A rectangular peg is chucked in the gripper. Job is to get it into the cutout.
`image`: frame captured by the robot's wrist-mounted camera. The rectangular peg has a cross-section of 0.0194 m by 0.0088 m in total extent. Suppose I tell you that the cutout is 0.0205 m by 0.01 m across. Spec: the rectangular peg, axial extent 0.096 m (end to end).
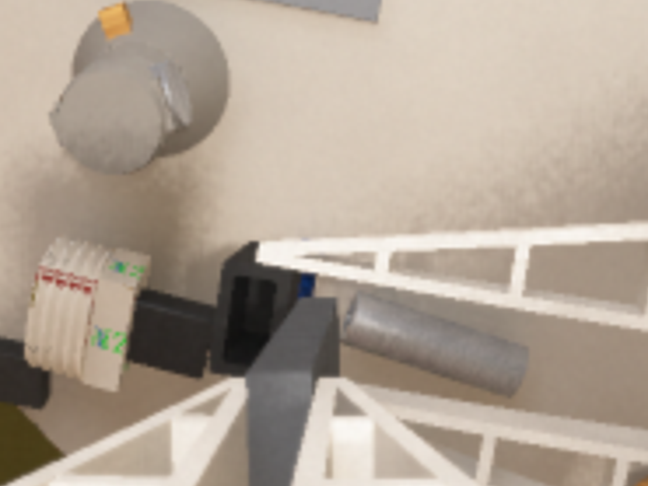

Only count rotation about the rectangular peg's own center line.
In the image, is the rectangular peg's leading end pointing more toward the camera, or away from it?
Away
